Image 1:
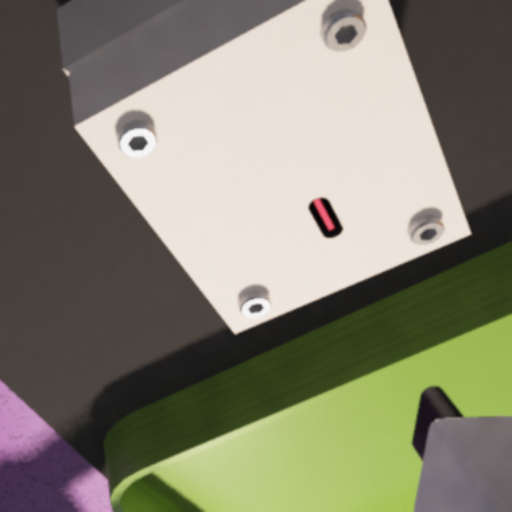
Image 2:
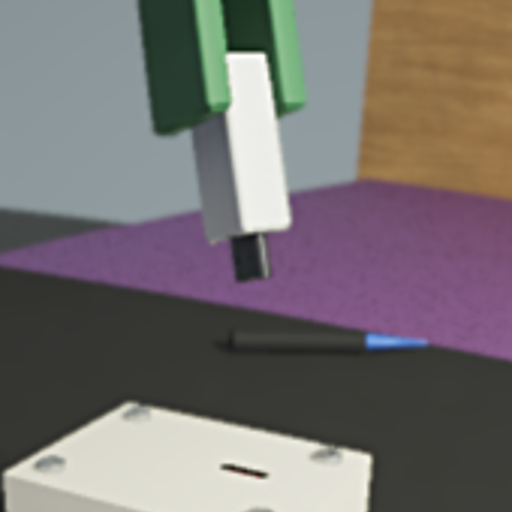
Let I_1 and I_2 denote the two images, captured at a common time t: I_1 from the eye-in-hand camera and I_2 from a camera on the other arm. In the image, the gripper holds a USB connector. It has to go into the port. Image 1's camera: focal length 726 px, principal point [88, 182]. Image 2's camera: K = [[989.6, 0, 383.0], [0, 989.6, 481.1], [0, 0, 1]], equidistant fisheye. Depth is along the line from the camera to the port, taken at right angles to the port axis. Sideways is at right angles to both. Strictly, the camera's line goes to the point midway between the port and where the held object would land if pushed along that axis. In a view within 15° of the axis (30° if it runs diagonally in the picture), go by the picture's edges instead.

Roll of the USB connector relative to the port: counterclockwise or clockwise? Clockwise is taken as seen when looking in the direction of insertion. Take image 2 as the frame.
clockwise

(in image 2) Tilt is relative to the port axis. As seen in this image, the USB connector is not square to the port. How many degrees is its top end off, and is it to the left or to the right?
12 degrees, to the left

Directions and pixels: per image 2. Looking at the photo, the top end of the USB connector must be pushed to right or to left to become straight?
right

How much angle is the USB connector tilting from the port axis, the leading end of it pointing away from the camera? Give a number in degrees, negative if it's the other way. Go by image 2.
-14
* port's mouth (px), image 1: [326, 218]
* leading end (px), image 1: [426, 417]
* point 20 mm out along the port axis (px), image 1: [382, 333]
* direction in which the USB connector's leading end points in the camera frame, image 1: [-0.04, -0.36, 0.93]
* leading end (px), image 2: [253, 280]
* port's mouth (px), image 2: [244, 471]
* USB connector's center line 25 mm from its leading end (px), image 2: [231, 119]
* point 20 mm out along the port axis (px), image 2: [249, 351]
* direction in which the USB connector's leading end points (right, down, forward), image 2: [0.14, 0.97, 0.19]
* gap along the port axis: 31 mm
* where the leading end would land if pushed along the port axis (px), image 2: [244, 470]
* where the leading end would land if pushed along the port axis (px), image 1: [327, 217]

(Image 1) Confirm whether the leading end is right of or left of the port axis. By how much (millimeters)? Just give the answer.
0 mm

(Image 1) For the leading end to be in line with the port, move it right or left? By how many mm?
0 mm
